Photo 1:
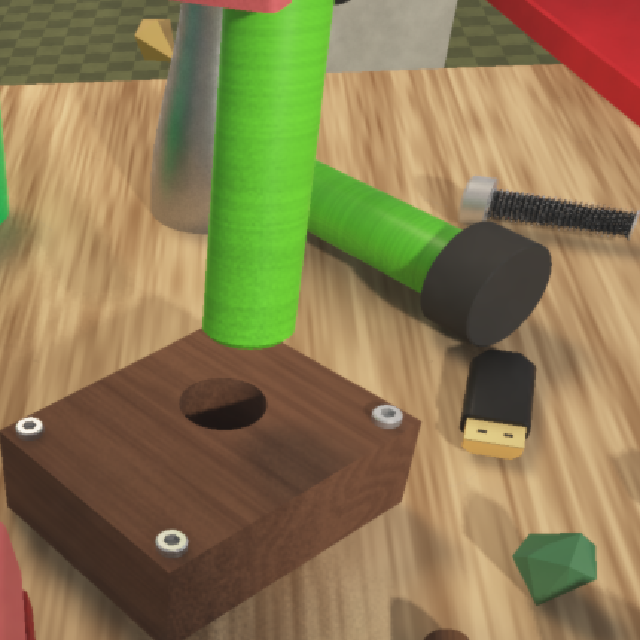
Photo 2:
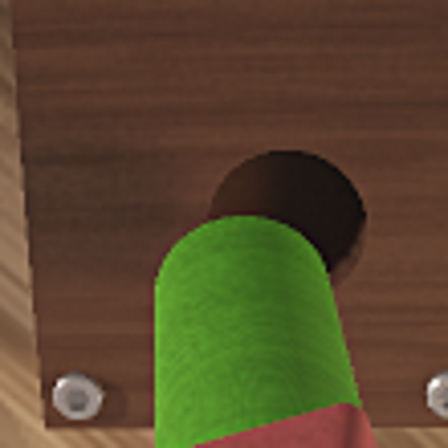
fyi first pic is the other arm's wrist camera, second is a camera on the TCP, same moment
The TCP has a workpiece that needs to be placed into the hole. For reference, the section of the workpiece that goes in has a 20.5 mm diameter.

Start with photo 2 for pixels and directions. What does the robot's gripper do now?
Tilt the workpiece's rear end 8° to the left and 6° nearer to the camera, pivoting on its tip. Shift the workpiece 4 mm to the right and 2 mm nearer to the camera. Then push it straight in.
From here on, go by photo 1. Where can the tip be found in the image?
[247, 333]
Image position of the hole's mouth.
[222, 403]
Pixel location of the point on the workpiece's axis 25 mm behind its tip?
[257, 225]
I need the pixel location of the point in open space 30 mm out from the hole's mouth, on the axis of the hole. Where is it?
[230, 296]
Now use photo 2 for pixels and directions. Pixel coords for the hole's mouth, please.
[286, 227]
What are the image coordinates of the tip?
[241, 291]
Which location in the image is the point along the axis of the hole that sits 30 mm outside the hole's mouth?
[277, 302]
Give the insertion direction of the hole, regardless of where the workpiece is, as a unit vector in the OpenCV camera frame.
[0.01, -0.43, 0.90]
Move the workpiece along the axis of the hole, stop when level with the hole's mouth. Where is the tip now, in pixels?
[252, 238]
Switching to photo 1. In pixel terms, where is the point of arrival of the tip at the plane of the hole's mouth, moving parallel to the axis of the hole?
[240, 409]
